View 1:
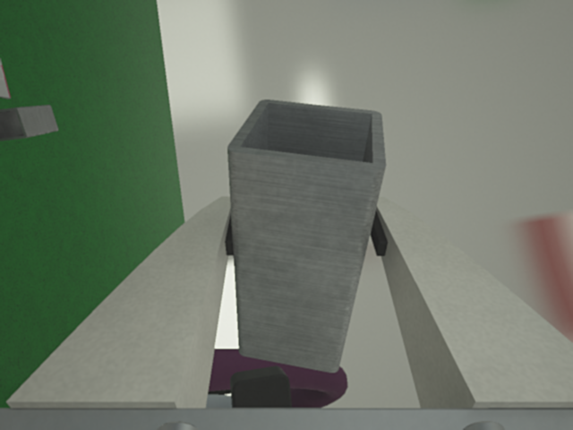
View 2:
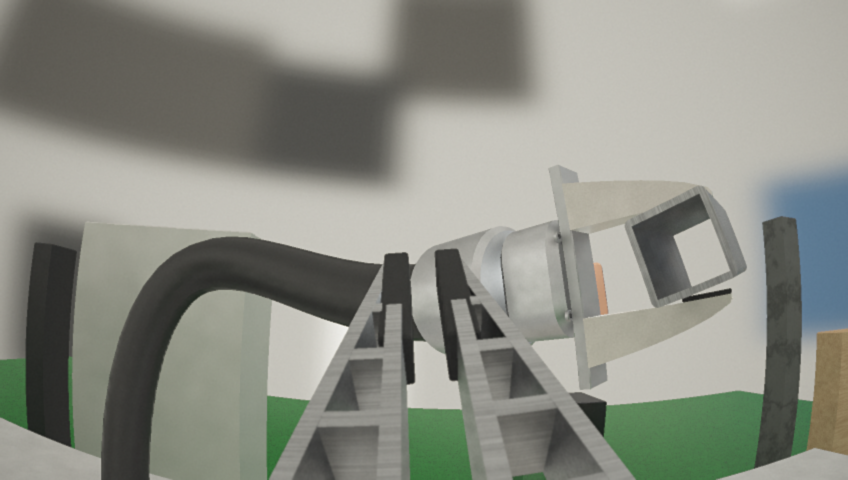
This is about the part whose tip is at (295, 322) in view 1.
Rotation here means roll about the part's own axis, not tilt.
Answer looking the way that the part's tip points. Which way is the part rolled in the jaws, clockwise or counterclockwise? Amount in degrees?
10° clockwise
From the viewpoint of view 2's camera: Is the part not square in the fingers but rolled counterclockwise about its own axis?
Yes
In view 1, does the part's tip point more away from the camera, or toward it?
Away
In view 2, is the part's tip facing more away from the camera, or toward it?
Toward
